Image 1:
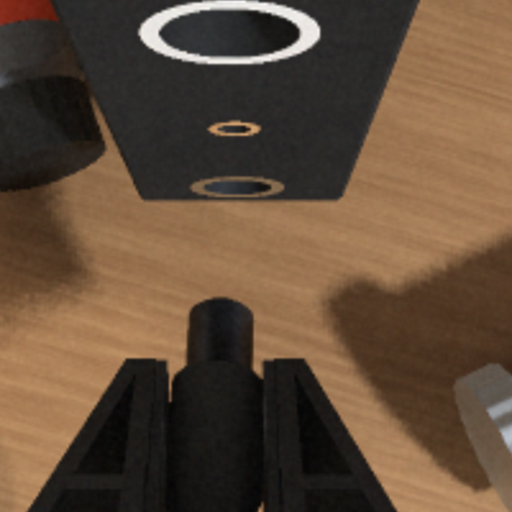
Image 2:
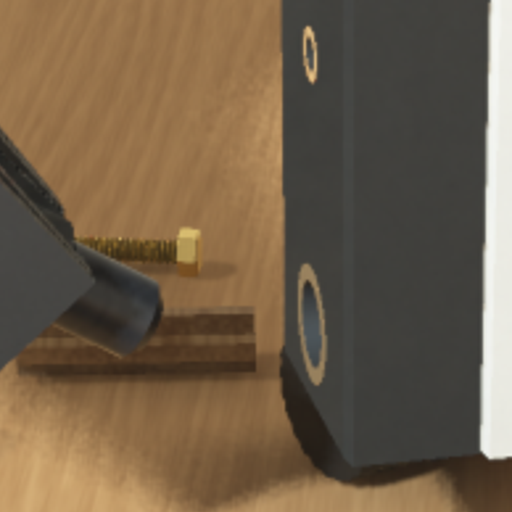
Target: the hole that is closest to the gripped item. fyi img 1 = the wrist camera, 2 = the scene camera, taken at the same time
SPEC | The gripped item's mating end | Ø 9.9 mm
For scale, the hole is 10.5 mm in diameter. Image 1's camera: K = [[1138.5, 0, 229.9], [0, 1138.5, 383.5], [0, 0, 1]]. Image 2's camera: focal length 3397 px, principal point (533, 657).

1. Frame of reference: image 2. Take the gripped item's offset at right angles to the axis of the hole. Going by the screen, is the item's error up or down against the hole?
The error is up on the screen.
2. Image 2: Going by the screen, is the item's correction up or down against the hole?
The correction is down on the screen.
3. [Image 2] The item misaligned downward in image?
No
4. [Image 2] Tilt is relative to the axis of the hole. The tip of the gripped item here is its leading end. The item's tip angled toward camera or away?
away
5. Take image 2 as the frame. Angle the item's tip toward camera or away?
toward
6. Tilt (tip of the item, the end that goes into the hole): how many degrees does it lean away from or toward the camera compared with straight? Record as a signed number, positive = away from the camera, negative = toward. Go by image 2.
12.6°
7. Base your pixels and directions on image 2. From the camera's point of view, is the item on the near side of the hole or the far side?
The far side.
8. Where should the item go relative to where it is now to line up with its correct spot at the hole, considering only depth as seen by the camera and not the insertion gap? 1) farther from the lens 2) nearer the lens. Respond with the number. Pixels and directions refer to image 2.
2
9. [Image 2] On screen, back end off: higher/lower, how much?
Higher, 29.2°
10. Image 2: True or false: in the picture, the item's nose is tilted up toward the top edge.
False
